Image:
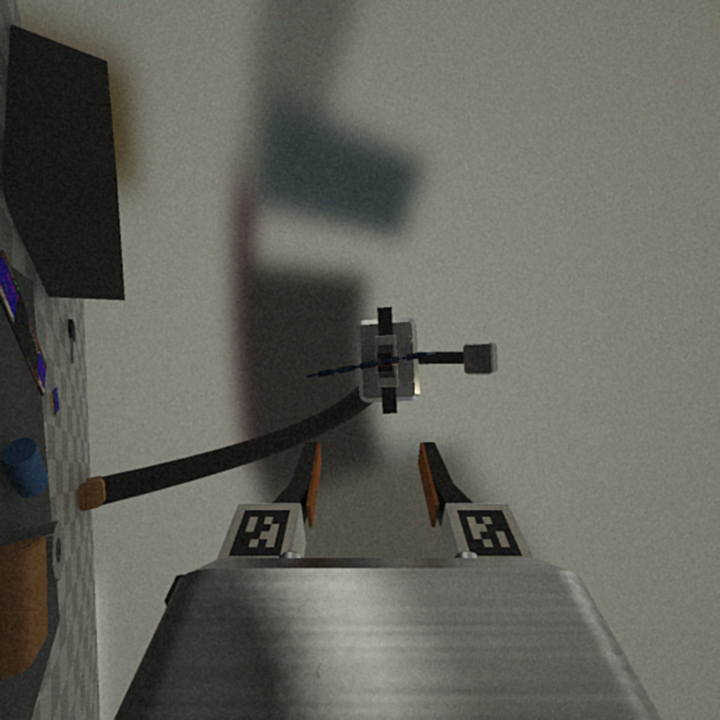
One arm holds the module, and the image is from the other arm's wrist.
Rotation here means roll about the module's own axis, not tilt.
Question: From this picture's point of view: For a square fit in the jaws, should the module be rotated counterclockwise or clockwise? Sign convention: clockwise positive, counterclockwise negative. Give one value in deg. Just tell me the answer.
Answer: 8
